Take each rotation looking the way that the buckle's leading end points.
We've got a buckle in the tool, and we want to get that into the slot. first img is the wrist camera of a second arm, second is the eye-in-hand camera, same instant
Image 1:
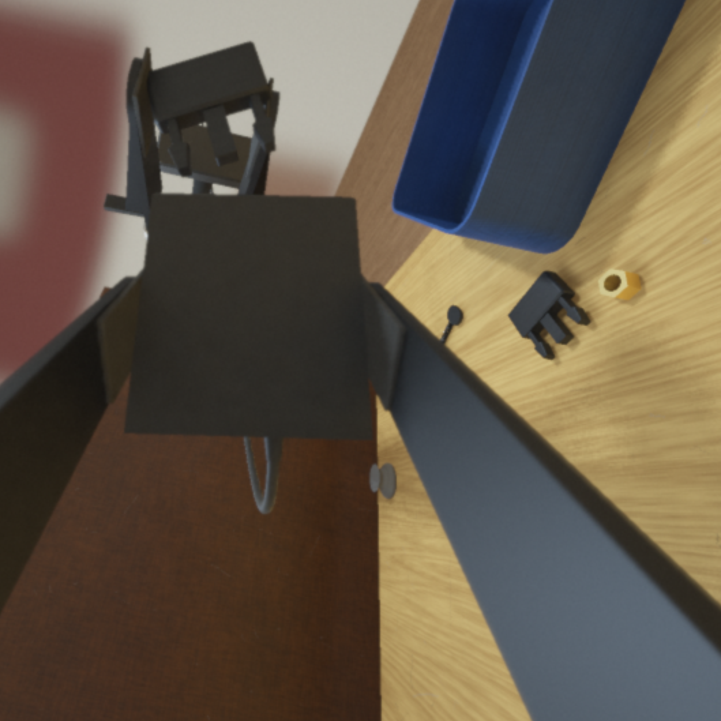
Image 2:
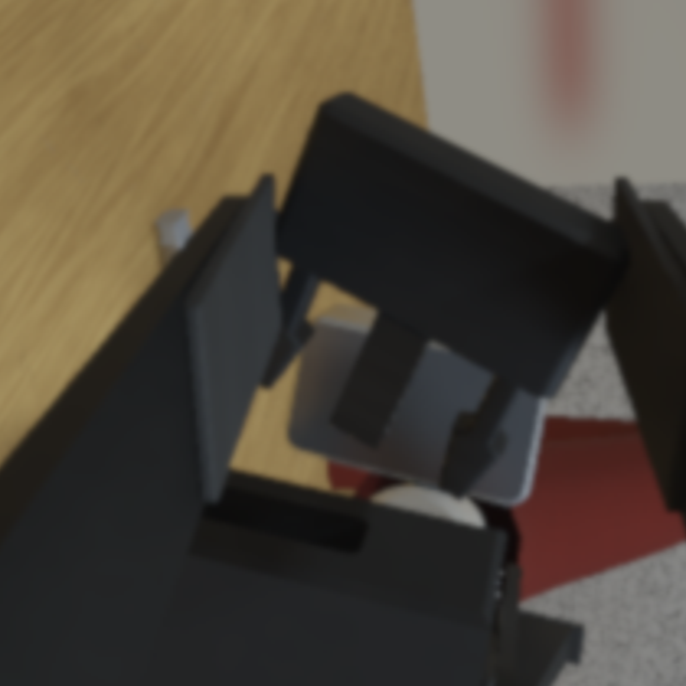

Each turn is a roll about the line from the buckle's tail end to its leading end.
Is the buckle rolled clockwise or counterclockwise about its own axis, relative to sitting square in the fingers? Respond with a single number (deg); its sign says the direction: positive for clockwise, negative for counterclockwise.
17
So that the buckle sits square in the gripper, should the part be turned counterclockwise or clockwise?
counterclockwise
